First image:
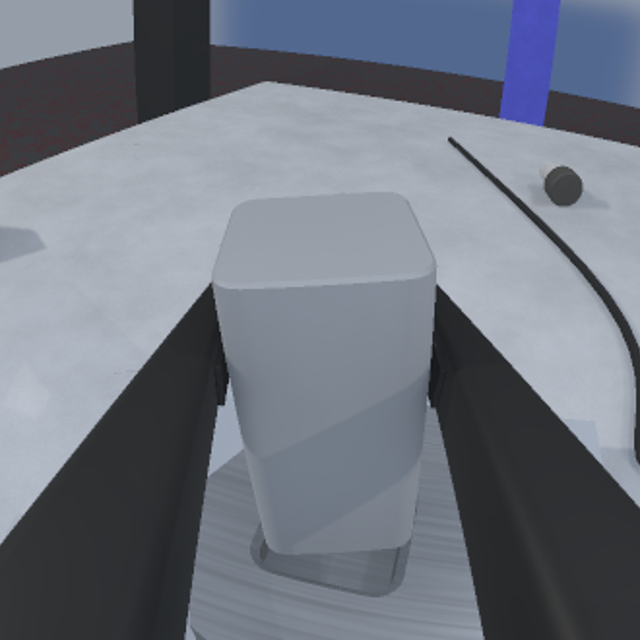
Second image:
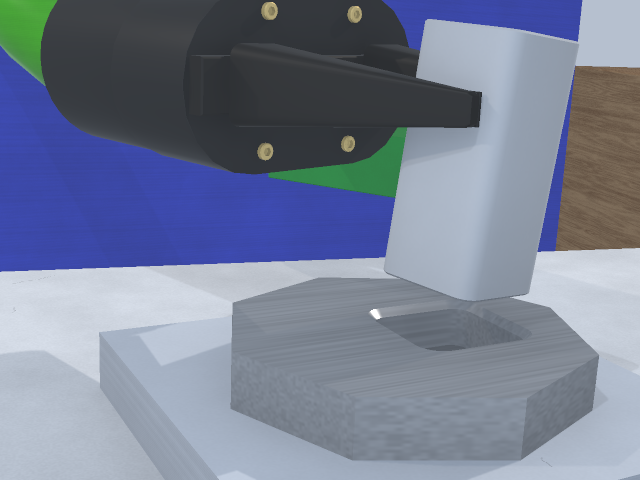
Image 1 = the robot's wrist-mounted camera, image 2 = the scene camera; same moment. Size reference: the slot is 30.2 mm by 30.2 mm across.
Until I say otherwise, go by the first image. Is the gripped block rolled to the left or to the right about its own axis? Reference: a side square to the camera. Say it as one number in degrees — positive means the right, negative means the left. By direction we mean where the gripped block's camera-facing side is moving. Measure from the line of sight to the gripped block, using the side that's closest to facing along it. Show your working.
Across its tip, its midline runs from (270, 499) to (402, 492)
Square to the camera, that would run from (270, 499) to (402, 492)
So it's rolled about 0°
Answer: 0
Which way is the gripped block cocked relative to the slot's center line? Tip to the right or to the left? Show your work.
Tip at (336, 497)
50 mm back along its center line: (326, 310)
If it were straight, that would be at (358, 318)
The difference has a component of 33.7 px to the left
At about 6.4 px/mm, that's 33.7 / 6.4 = 5.3 mm
Its tail end leans asin(5.3 / 50) = 6° that way, so its tip points to the right
Answer: Right
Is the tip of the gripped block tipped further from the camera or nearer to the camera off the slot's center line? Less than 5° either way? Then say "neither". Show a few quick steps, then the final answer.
Tip at (336, 497)
50 mm back along its center line: (326, 310)
If it were straight, that would be at (358, 318)
The difference has a component of 5.9 px further from the camera
At about 3.8 px/mm, that's 5.9 / 3.8 = 1.6 mm
Its tail end leans asin(1.6 / 50) = 2° that way, so its tip points nearer to the camera
Answer: neither
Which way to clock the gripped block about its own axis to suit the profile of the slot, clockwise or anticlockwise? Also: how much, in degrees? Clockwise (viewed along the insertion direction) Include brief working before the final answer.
Across its tip, its midline runs from (270, 499) to (402, 492)
Matched to the slot, that would run from (274, 486) to (402, 506)
So it's rolled about 16° anticlockwise
Answer: Clockwise, 16°
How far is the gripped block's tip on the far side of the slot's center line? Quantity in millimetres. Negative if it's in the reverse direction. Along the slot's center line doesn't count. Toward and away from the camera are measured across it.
0.3
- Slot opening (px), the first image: (338, 523)
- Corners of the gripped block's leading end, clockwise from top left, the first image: (273, 452), (394, 445), (411, 545), (267, 553)
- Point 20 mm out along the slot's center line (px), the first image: (345, 476)
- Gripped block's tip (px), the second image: (455, 282)
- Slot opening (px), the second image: (448, 323)
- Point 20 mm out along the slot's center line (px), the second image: (454, 249)
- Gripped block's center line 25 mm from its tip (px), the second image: (473, 187)
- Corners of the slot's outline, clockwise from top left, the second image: (368, 312), (461, 300), (531, 335), (432, 350)
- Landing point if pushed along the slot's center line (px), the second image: (452, 323)
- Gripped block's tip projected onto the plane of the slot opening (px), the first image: (333, 522)
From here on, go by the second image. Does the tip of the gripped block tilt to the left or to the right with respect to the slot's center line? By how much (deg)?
Left, 6°
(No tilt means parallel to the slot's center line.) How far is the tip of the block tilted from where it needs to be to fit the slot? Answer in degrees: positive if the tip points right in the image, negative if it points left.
-6°
